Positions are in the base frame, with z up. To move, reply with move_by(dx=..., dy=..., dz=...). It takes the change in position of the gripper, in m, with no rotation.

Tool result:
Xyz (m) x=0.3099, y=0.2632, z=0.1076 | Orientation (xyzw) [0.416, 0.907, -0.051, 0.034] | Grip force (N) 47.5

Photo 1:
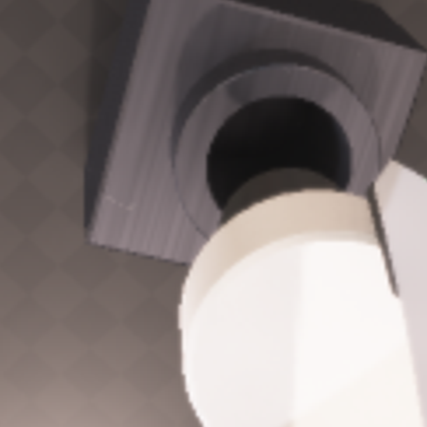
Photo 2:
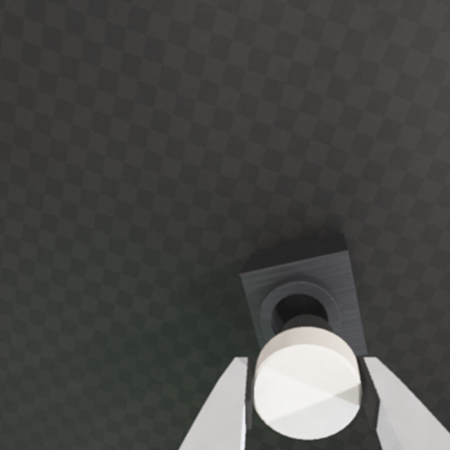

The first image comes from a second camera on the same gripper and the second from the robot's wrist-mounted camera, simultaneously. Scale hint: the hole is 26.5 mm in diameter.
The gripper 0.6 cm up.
move_by(dx=0.0000, dy=0.0000, dz=0.0060)
